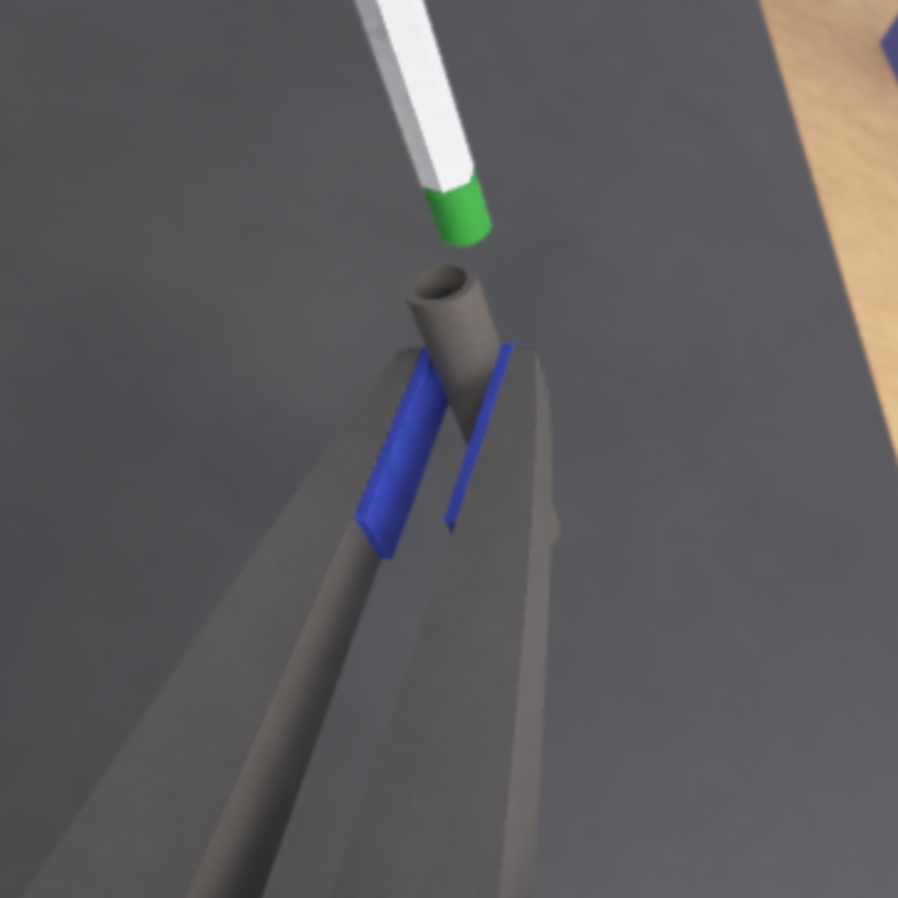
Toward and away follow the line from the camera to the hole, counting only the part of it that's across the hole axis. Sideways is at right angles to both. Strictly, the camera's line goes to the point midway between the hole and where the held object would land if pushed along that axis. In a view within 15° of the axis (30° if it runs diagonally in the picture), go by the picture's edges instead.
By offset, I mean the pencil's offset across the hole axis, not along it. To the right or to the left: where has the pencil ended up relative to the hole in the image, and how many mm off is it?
To the right, 7 mm
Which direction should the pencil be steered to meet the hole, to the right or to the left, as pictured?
It should be steered to the left.
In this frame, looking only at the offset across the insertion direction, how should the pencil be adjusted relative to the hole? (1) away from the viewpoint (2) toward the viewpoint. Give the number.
1
